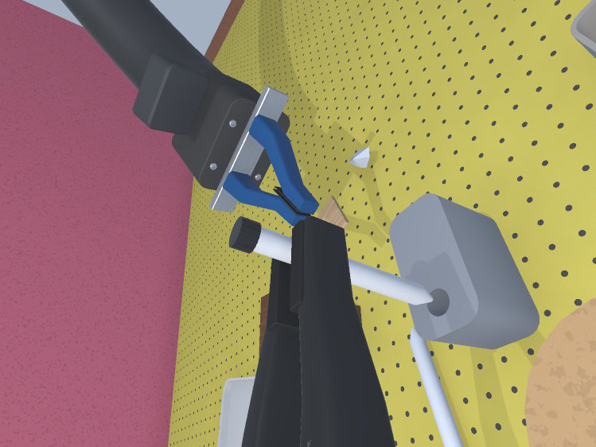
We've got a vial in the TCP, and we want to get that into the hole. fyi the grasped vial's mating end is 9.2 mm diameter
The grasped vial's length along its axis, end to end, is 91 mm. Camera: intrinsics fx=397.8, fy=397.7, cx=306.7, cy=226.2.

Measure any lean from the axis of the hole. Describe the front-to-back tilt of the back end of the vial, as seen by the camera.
Leaning away from the camera

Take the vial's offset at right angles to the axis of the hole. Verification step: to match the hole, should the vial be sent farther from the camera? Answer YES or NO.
YES

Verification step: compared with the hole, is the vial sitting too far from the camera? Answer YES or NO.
NO

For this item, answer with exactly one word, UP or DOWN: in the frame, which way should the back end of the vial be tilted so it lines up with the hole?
DOWN
